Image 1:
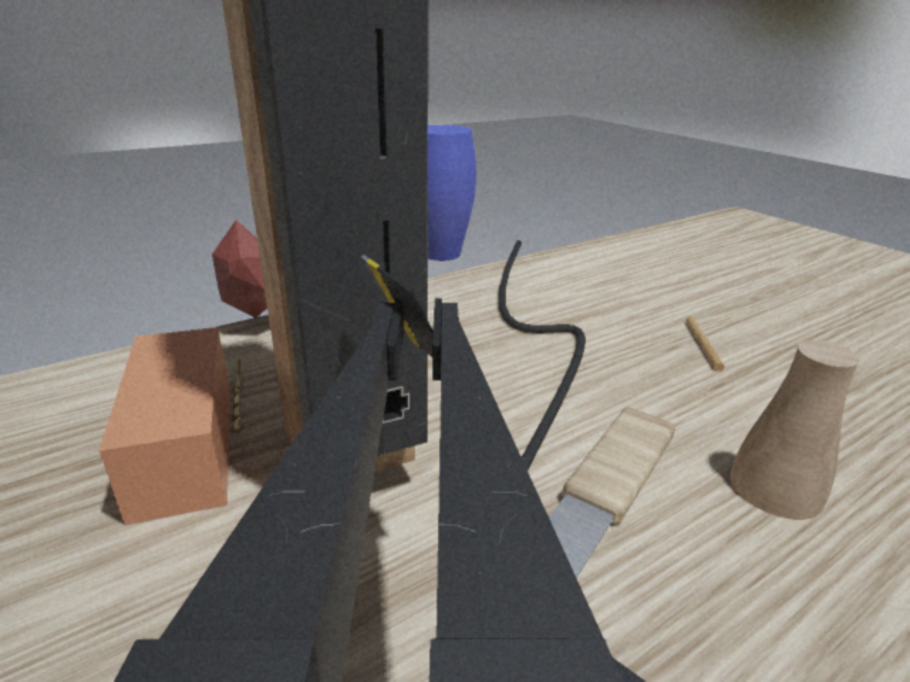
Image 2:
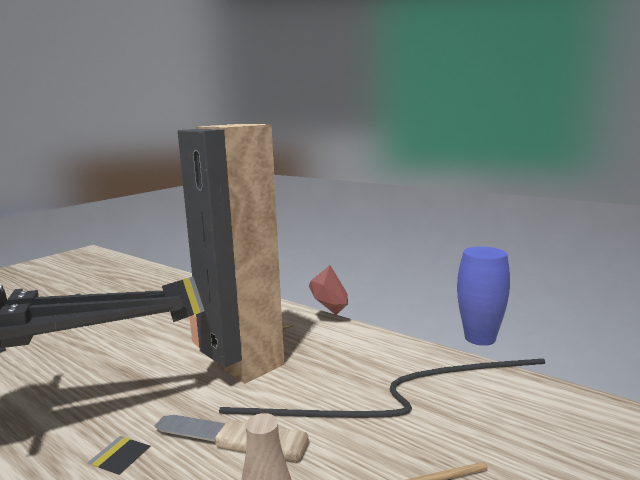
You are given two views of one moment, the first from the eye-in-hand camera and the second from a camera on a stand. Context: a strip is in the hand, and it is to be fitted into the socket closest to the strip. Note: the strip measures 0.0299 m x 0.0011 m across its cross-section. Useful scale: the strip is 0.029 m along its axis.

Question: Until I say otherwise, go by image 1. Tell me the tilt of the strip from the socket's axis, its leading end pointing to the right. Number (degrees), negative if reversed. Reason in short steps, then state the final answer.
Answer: Leading end at [385, 297]
20 mm back along its center line: [418, 323]
If it were straight, that would be at [410, 327]
The difference has a component of 7.9 px to the right
At about 3.66 px/mm, that's 7.9 / 3.66 = 2.2 mm
Its rear end leans asin(2.2 / 20) = 6° that way, so its leading end points to the left
=> -6

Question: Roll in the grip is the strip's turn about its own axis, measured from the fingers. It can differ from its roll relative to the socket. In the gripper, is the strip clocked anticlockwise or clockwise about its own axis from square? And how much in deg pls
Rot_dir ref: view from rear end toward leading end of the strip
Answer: Anticlockwise, 25°

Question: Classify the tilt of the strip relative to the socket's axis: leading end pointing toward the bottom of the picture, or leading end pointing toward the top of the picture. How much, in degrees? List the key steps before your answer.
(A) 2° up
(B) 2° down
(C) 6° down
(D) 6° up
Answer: Leading end at [385, 297]
20 mm back along its center line: [418, 323]
If it were straight, that would be at [410, 327]
The difference has a component of 2.2 px toward the top of the picture
At about 3.39 px/mm, that's 2.2 / 3.39 = 0.6 mm
Its rear end leans asin(0.6 / 20) = 2° that way, so its leading end points toward the bottom of the picture
=> B

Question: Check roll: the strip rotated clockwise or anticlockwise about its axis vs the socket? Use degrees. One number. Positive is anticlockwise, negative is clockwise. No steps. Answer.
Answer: 25

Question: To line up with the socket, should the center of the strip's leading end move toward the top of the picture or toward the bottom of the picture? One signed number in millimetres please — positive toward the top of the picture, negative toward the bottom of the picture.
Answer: 4.4

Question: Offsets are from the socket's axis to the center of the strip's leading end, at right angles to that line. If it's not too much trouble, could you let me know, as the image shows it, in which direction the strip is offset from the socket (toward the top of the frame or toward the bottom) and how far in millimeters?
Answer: Toward the bottom of the frame, 4.4 mm
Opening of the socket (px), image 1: [387, 271]
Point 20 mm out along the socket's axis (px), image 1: [412, 297]
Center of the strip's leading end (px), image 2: [198, 293]
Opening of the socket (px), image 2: [208, 287]
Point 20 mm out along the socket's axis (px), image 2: [186, 293]
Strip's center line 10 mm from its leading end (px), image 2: [188, 297]
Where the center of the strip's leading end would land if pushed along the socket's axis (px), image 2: [206, 291]
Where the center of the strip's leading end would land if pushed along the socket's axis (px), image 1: [377, 287]

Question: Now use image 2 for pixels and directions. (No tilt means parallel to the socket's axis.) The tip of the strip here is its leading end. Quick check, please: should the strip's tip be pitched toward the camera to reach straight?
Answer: Yes

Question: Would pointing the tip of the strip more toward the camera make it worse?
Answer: No
